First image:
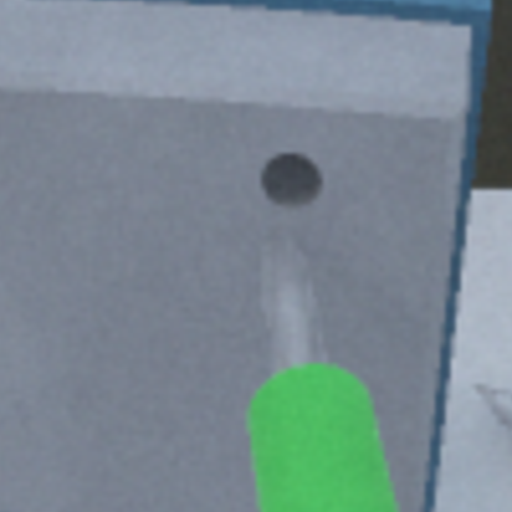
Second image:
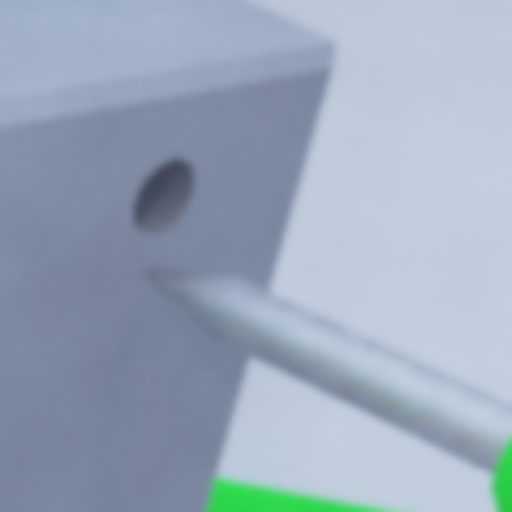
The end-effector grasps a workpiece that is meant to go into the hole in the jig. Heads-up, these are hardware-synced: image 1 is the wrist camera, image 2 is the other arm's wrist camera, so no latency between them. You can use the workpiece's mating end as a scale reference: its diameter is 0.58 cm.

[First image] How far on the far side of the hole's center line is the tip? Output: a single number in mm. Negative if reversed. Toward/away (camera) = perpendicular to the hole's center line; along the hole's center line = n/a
+6.6

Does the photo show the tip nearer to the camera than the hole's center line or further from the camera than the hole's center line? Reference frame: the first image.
Further

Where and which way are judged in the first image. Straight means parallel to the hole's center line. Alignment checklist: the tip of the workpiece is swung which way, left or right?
left

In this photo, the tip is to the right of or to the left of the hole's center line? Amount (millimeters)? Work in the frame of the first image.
Left, 0.4 mm

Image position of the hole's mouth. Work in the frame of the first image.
[291, 180]

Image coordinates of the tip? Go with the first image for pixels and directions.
[275, 231]

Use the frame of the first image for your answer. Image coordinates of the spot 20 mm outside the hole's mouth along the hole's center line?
[271, 258]

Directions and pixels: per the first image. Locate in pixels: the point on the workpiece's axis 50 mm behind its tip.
[321, 477]

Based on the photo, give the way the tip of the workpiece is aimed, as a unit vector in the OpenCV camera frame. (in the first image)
[-0.13, -0.65, 0.75]

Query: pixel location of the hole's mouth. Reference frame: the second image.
[164, 197]

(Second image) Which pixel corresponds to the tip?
[147, 271]

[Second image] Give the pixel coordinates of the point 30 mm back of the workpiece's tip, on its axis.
[438, 409]

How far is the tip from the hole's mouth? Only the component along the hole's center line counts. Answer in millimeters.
1.5 mm

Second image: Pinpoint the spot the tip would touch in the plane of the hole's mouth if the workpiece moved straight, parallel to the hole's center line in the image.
[136, 264]

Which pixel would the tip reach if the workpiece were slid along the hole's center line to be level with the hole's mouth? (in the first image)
[276, 225]
